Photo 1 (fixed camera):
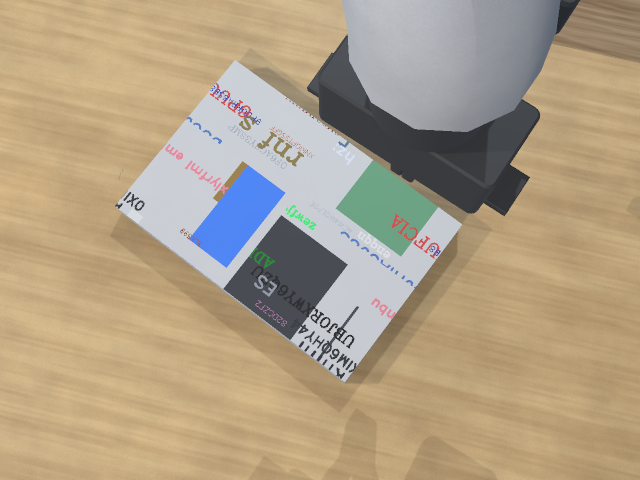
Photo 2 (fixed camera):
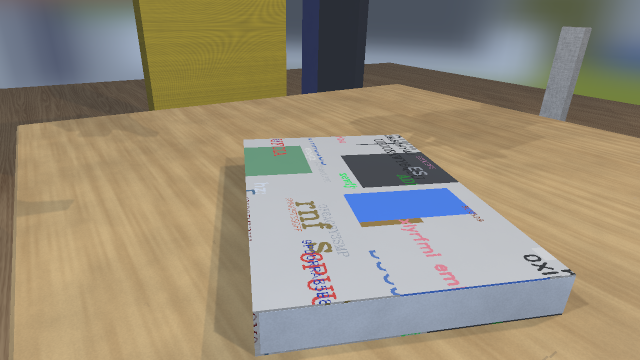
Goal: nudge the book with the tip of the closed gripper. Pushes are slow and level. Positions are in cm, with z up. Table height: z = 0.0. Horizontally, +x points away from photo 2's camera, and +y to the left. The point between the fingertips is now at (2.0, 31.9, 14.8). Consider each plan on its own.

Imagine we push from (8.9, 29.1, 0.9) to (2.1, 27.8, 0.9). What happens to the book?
It slides along with almost no turn.

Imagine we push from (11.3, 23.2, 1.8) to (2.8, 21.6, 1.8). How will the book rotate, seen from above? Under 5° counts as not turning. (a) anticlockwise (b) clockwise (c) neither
b

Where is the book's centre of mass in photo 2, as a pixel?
(355, 201)
